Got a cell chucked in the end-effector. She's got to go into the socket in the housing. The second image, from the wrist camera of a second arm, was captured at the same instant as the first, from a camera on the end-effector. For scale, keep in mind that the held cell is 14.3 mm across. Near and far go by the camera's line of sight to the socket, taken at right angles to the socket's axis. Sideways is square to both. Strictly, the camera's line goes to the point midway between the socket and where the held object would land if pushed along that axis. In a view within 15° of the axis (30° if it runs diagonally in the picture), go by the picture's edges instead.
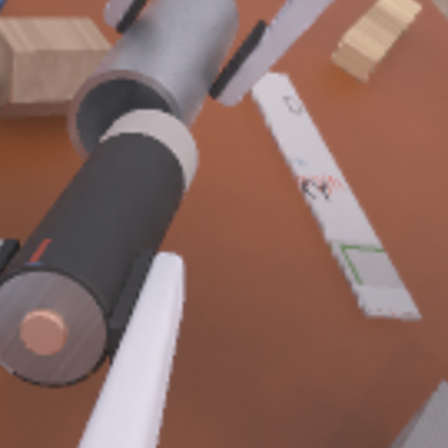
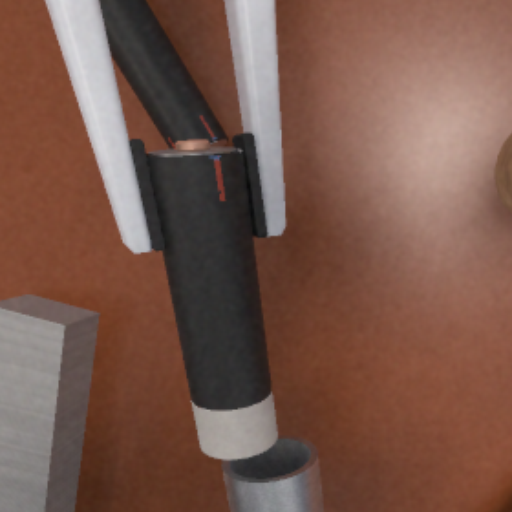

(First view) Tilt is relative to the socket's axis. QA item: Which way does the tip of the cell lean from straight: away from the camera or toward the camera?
The tip leans 2° away from the camera.

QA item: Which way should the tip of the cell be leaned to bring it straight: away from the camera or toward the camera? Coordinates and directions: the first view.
The tip should be leaned 2° toward the camera.
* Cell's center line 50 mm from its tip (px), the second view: (193, 150)
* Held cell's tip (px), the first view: (150, 154)
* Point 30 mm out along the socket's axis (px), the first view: (67, 216)
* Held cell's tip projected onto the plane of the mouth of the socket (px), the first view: (155, 144)
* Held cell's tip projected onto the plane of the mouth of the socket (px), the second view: (242, 458)
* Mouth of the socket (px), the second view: (270, 457)
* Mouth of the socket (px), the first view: (125, 126)
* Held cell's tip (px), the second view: (239, 441)
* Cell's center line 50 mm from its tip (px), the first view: (45, 328)
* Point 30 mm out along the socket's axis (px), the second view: (247, 302)

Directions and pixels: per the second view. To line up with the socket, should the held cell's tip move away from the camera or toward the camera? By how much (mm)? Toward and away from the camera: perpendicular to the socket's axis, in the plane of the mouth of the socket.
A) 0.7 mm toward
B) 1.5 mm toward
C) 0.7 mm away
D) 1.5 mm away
B

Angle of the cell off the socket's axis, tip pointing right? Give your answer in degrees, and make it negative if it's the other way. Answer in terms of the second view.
0
